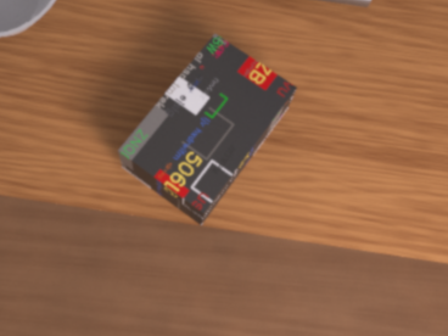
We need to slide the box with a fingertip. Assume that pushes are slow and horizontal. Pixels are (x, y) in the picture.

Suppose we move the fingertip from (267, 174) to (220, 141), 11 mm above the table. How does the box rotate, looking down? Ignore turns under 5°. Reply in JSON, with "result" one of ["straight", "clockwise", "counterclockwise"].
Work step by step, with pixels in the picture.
In the picture, it goes mostly left.
The center of mass is at (208, 128). Projected to the push's height, it's at (207, 133).
The push's line passes through the center of mass.
Pushing left, through the center of mass, slides it with almost no turn.
Answer: {"result": "straight"}
